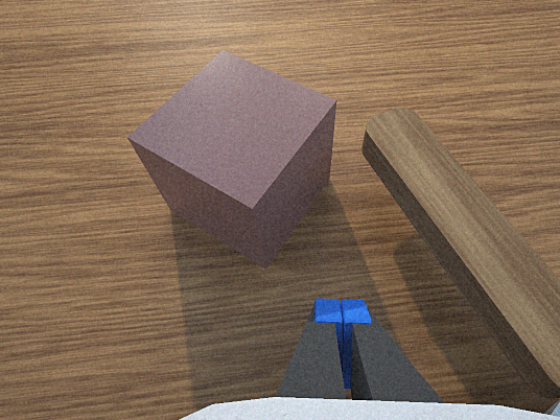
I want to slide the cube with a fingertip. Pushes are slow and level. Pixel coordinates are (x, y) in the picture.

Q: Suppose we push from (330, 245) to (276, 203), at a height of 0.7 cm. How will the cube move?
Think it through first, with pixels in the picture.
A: In the picture, it goes mostly left.
The center of mass is at (244, 160). Projected to the push's height, it's at (250, 184).
The push's line passes through the center of mass.
Pushing left, through the center of mass, slides it with almost no turn.
Answer: It slides along with almost no turn.
